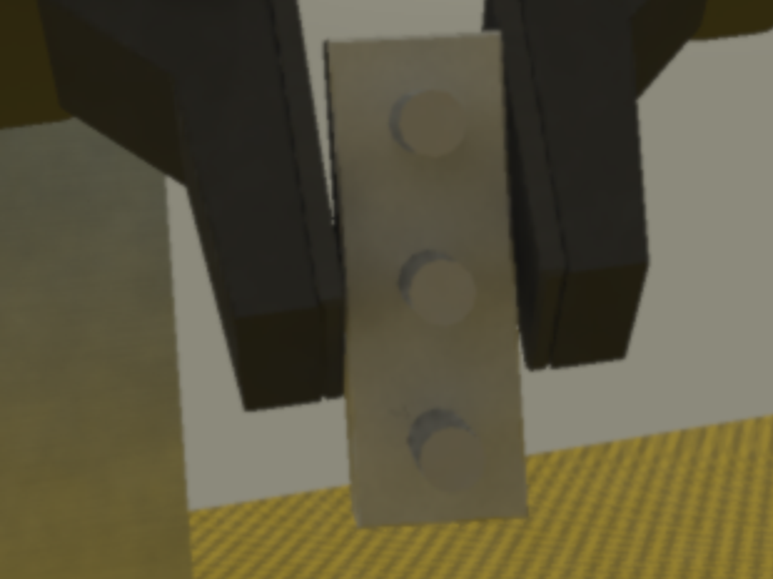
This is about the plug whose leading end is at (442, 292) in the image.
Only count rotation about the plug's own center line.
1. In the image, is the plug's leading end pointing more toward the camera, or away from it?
Toward

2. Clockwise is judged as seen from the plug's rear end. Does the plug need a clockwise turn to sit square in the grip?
Yes
